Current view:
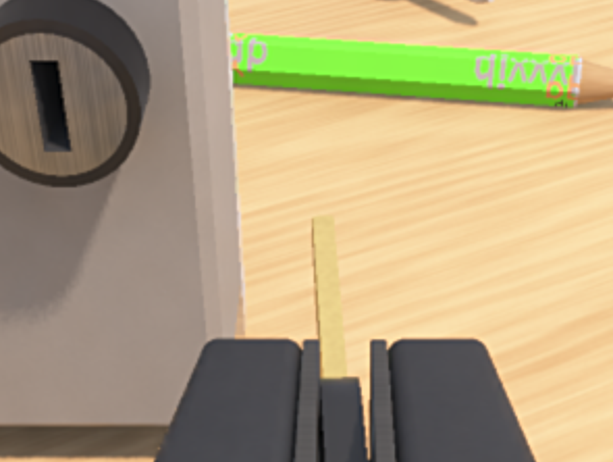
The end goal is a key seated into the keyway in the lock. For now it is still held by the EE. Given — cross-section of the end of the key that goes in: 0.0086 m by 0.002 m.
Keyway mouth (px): (51, 107)

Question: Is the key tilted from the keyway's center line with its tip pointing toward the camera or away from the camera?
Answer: Toward

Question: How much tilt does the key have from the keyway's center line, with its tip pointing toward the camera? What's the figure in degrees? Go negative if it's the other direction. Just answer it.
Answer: 4
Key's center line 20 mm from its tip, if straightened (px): (319, 354)

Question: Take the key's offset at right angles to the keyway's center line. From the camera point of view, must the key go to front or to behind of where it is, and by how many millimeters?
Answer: To front, 3.7 mm

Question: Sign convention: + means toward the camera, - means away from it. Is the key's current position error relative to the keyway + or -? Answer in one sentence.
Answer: The error is -.
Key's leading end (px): (322, 235)
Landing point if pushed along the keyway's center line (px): (322, 202)
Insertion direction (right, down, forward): [0.00, -0.66, 0.76]
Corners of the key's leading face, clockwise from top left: (311, 224), (332, 223), (332, 245), (312, 246)

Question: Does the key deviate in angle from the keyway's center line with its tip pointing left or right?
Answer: Left
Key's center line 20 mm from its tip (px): (332, 368)
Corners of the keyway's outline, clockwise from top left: (29, 60), (58, 60), (72, 151), (44, 151)
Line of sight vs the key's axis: 35 degrees
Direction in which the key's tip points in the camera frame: [-0.06, -0.71, 0.70]
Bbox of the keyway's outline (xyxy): [29, 60, 72, 151]
